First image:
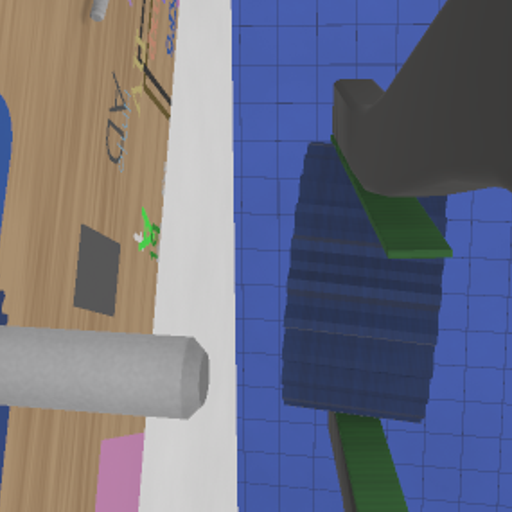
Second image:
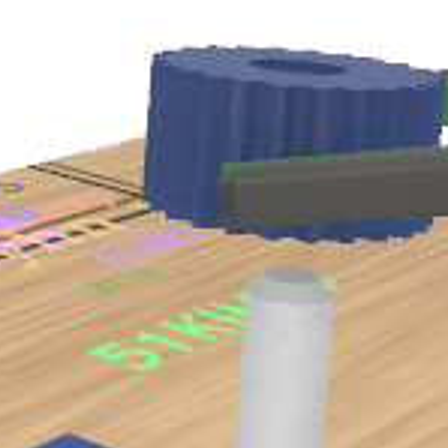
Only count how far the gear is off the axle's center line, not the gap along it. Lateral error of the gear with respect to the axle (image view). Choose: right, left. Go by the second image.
Left
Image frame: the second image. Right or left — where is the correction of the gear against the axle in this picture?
Right
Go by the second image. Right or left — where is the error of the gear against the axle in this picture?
Left
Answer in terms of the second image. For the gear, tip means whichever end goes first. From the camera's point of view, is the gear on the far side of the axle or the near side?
The near side
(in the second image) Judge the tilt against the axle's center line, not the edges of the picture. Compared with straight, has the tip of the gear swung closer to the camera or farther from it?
closer
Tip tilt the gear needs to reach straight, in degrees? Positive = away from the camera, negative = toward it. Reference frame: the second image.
+4°
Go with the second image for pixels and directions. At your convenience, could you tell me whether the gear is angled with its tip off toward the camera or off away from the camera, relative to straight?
Toward
